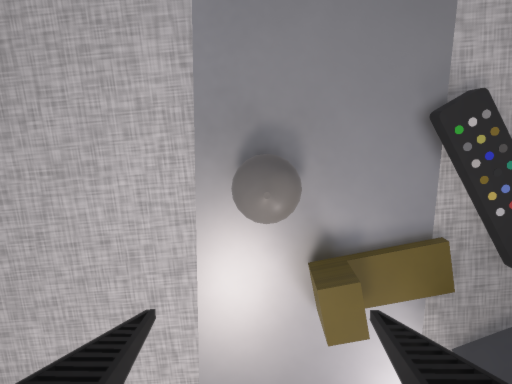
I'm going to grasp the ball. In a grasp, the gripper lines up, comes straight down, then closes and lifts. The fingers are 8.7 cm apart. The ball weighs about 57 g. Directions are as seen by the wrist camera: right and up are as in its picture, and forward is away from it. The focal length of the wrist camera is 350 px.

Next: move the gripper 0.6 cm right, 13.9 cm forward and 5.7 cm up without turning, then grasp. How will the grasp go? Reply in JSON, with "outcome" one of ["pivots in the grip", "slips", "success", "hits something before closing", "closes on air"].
{"outcome": "success"}

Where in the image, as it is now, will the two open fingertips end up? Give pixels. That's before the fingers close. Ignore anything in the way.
[212, 182] and [321, 182]
